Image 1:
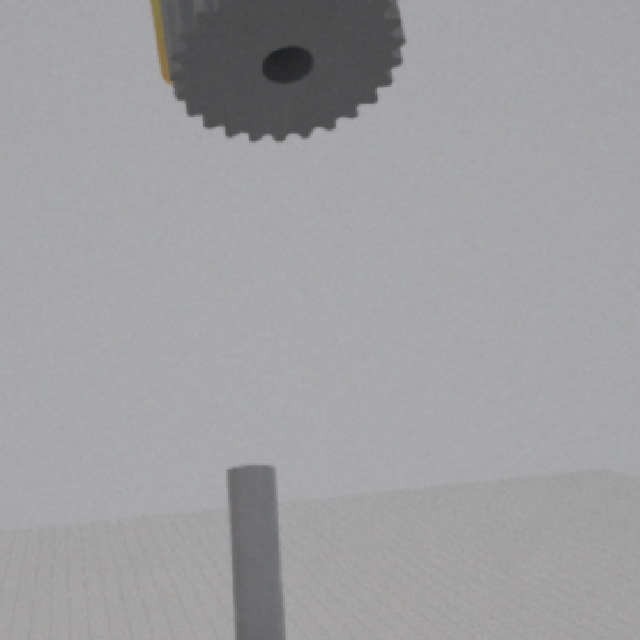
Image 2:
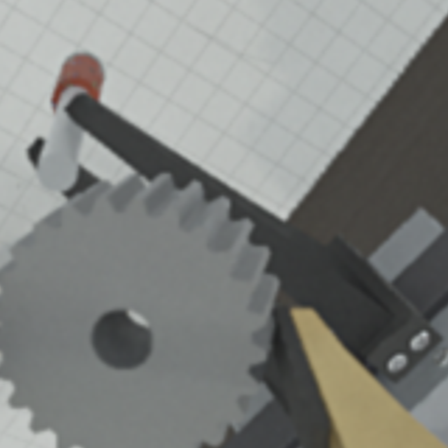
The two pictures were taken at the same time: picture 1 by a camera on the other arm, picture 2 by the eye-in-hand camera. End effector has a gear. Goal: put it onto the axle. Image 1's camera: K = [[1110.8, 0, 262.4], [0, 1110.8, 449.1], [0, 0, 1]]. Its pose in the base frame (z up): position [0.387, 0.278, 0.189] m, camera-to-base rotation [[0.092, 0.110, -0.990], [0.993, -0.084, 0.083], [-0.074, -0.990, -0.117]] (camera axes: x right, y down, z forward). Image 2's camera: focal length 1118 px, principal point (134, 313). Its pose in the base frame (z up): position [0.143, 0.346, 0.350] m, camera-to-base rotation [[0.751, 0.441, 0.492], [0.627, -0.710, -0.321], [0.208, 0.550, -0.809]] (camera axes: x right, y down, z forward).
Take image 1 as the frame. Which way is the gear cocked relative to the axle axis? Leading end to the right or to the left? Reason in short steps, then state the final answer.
Leading end at (287, 65)
10 mm back along its center line: (278, 13)
If it were straight, that would be at (283, 3)
The difference has a component of 5.6 px to the left
At about 6.66 px/mm, that's 5.6 / 6.66 = 0.8 mm
Its rear end leans asin(0.8 / 10) = 5° that way, so its leading end points to the right
Answer: Right
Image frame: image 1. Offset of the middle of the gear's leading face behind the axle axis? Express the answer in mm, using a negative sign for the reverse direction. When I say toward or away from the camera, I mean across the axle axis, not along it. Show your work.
Image 1: leading end at (287, 65), axle at (251, 469)
Image 2: leading end at (151, 299), axle at (56, 172)
Let g be the gap along the axis, d the offset away from image 1's camera, and s the offset to the right in image 1
s ≈ 9.2 mm
In image 1 it looks 59.2 mm out along the axis: 0.99 g - 0.17 d = 59.2
In image 2 it looks 16.9 mm across the axis (right is positive): -0.88 d + 0.48 s = 16.9
Solving: g = 57.4 mm, d = -14.2 mm
Answer: -14.2
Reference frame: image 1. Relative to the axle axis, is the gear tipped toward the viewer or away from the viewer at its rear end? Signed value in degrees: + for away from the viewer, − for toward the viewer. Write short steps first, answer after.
Leading end at (287, 65)
10 mm back along its center line: (278, 13)
If it were straight, that would be at (283, 3)
The difference has a component of 7.9 px away from the viewer
At about 3.83 px/mm, that's 7.9 / 3.83 = 2.1 mm
Its rear end leans asin(2.1 / 10) = 12° that way, so its leading end points toward the viewer
Answer: +12
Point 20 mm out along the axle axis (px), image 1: (243, 341)
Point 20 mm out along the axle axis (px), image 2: (49, 201)
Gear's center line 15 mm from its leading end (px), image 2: (128, 331)
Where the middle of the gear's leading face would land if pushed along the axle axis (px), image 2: (146, 189)
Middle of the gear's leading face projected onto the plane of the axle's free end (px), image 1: (313, 447)
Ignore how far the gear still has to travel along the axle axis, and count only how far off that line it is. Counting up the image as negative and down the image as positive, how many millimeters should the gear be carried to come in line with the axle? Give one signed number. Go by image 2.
-3.3 mm
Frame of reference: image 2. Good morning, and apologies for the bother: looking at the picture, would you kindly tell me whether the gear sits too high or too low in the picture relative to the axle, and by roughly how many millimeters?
Too low, by 3.3 mm
